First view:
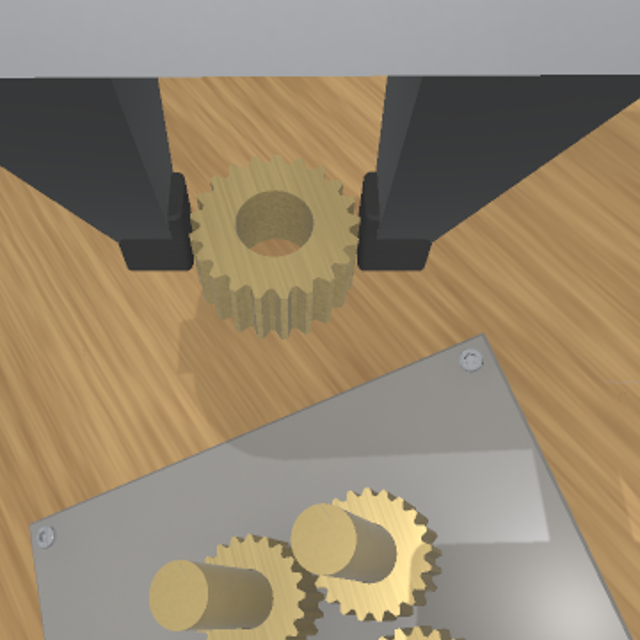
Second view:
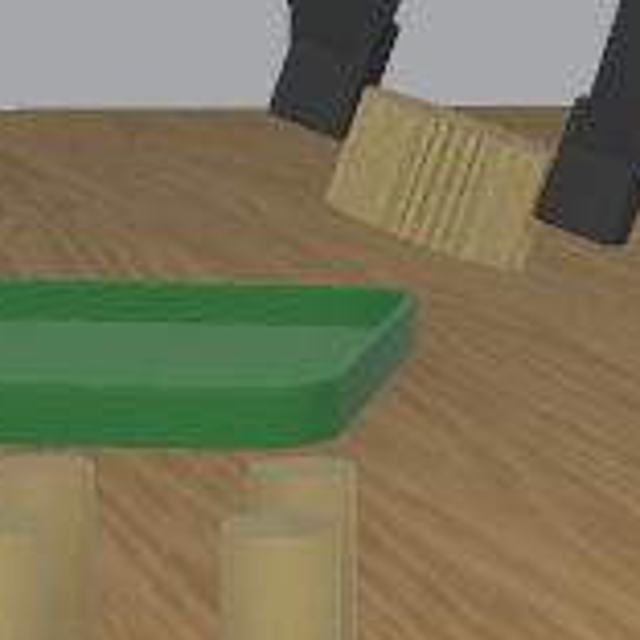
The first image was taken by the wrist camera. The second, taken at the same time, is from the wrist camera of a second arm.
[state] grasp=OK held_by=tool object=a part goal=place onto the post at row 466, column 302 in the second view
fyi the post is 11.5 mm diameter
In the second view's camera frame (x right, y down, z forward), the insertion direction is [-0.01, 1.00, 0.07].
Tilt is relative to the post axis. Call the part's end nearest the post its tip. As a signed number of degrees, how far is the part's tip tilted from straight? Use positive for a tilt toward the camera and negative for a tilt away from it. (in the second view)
-2.1°
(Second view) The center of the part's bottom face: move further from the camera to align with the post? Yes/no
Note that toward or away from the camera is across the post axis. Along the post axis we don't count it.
no
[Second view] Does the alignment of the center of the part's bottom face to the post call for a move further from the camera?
no
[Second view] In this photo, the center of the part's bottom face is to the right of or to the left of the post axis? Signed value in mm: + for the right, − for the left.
+13.6
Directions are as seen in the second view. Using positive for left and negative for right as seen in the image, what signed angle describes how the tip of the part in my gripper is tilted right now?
19.3°
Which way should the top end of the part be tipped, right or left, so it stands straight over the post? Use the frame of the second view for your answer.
It should be tipped left.
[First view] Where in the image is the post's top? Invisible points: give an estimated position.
(323, 538)
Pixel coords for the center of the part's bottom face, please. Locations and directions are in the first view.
(275, 269)
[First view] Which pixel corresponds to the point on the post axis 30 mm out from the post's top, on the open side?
(259, 519)
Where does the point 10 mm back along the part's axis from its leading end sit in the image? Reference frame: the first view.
(274, 237)
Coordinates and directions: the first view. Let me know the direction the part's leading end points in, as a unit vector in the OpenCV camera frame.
[0.02, 0.49, 0.87]
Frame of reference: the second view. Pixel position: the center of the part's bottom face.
(425, 232)
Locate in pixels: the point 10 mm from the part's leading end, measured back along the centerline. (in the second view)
(453, 155)
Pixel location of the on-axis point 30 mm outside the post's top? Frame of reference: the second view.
(304, 186)
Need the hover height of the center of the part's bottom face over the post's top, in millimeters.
21.1
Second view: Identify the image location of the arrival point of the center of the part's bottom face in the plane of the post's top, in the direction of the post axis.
(423, 403)
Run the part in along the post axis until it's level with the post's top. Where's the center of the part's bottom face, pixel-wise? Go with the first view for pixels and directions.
(313, 312)
